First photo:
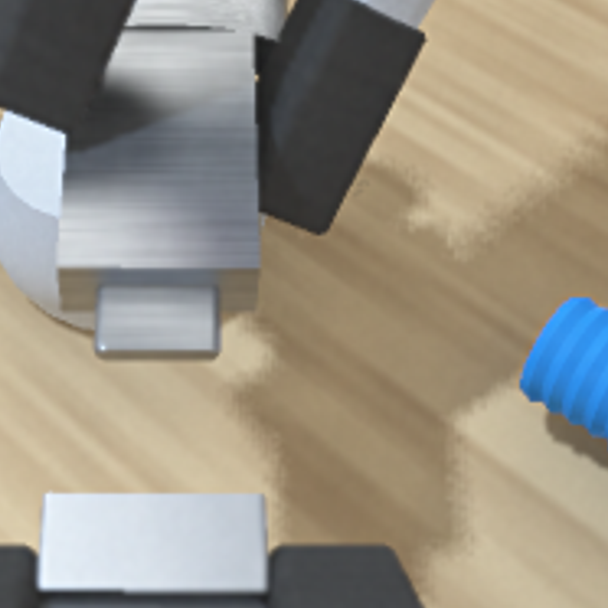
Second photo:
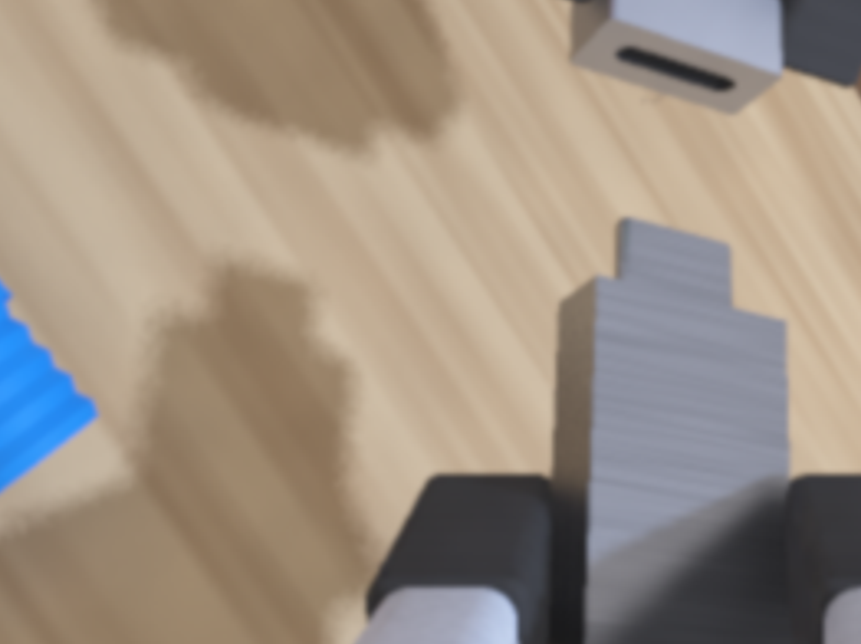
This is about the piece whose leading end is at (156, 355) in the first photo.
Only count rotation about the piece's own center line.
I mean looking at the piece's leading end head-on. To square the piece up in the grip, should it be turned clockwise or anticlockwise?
Clockwise
